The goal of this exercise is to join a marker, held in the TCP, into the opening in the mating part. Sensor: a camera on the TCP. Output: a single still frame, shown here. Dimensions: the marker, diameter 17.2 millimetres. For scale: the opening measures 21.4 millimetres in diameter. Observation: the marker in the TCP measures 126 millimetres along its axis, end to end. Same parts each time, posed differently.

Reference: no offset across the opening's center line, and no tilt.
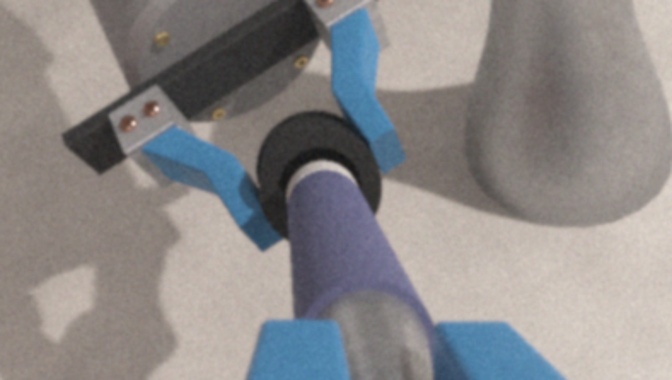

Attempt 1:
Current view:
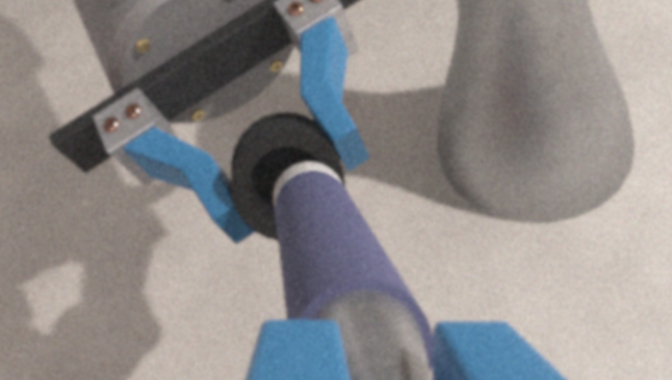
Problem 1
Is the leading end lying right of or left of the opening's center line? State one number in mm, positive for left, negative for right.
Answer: -5
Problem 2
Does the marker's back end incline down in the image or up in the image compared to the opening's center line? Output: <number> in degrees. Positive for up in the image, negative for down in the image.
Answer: 0
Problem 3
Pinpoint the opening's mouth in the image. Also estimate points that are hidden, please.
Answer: (287, 185)

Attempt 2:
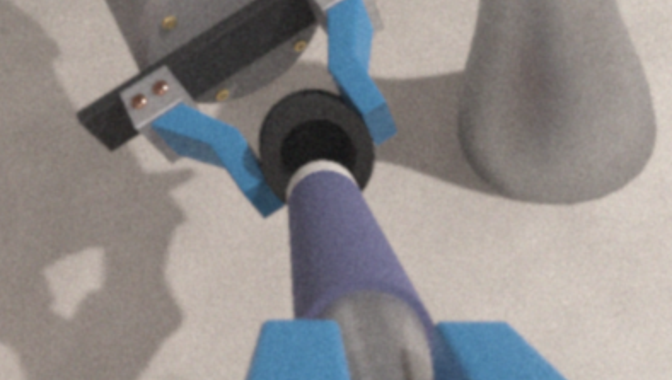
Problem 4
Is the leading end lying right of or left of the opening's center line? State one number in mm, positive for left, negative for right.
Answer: 0
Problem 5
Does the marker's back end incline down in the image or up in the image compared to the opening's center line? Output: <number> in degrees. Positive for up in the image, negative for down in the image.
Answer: 0
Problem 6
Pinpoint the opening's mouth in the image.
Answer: (317, 157)
